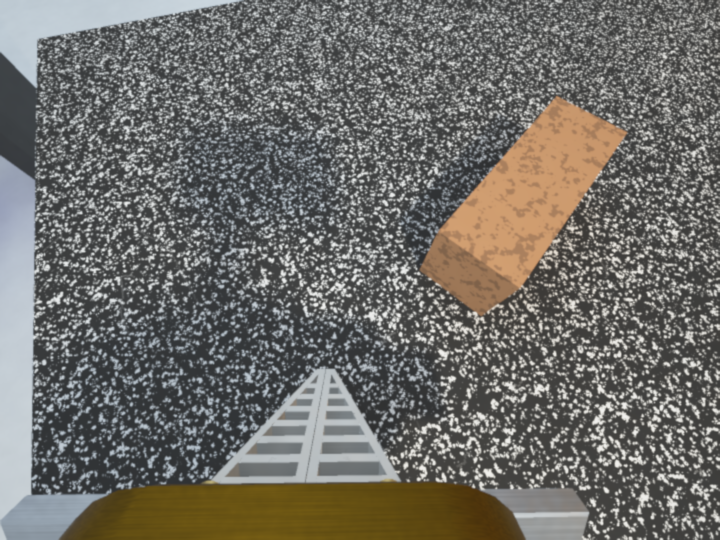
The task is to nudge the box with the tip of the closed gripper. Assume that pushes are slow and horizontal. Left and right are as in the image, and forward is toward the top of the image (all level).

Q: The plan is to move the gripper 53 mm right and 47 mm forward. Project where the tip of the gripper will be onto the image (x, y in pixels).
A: [451, 268]

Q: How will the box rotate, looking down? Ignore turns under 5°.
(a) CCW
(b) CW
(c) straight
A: c
